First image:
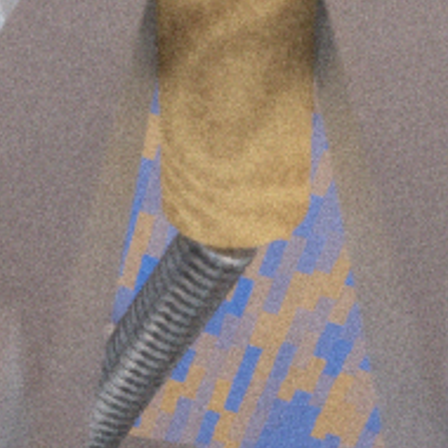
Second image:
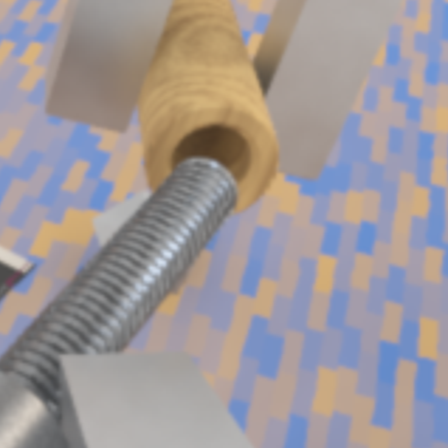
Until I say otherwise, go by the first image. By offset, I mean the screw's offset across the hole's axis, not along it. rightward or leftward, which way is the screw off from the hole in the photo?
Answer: leftward
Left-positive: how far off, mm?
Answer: 1 mm
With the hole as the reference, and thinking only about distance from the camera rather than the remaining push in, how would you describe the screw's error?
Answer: Further from the camera than the target
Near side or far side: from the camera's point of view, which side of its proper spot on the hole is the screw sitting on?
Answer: Far side
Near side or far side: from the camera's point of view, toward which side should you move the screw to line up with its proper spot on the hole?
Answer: Near side
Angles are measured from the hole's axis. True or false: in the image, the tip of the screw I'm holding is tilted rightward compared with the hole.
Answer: True
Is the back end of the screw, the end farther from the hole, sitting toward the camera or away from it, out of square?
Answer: Away from it
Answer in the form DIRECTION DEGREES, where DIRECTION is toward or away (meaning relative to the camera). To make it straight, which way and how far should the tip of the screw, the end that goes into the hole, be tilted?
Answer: away 8
